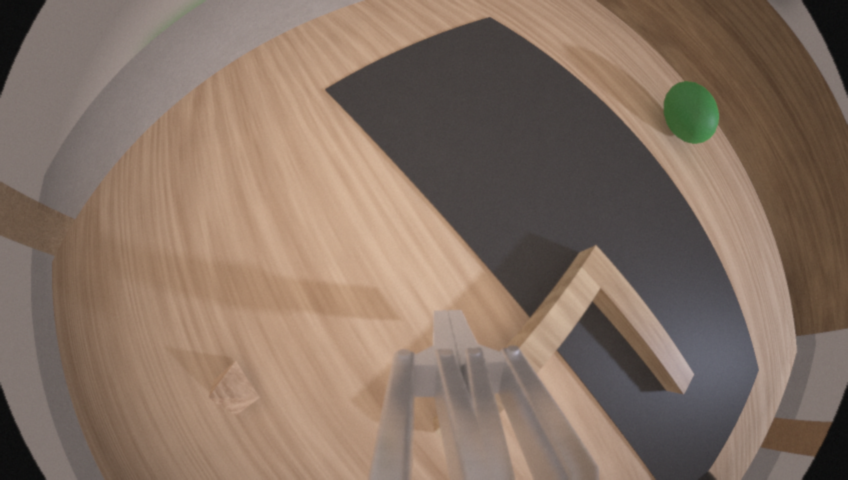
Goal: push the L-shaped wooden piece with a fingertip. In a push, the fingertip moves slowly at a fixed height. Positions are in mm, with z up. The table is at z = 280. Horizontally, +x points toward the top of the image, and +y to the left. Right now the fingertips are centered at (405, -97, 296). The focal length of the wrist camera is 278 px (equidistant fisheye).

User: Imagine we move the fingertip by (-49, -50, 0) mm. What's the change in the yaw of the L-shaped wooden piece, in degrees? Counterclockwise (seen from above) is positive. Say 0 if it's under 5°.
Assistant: 22
